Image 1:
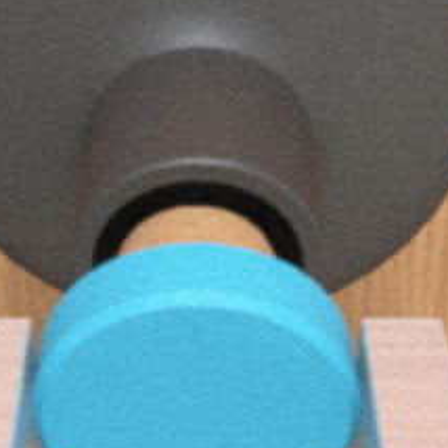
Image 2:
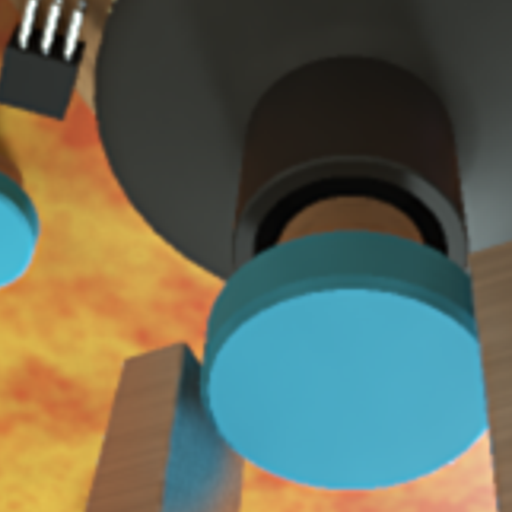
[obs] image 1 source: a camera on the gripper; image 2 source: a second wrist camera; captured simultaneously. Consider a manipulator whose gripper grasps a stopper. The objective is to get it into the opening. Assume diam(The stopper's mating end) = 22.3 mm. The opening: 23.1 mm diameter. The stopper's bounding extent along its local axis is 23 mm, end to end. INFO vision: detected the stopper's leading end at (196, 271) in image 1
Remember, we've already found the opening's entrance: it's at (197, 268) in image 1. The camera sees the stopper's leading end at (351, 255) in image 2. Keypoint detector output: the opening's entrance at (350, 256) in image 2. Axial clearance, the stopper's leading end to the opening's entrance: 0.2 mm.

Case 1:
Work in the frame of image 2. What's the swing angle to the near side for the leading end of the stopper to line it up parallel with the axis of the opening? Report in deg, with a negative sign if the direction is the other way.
0
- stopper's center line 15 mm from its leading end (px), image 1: (196, 364)
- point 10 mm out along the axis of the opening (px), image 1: (197, 329)
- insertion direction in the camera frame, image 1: [0.00, -0.65, 0.76]
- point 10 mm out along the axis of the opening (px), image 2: (350, 312)
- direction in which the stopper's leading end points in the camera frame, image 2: [0.00, -0.65, 0.76]
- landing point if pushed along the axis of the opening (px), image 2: (351, 254)
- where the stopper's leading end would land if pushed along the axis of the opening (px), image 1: (196, 269)
